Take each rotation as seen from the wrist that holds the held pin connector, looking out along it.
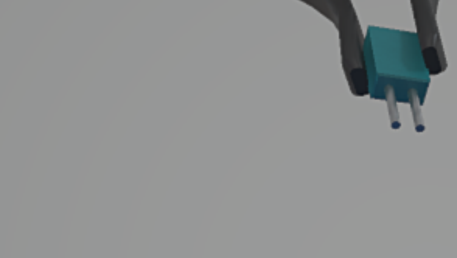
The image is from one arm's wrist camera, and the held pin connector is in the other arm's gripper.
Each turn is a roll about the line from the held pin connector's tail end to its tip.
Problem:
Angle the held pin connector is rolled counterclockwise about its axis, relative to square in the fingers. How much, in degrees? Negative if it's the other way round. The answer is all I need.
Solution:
28.6
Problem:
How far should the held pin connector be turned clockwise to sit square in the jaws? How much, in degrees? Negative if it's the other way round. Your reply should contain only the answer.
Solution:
28.6
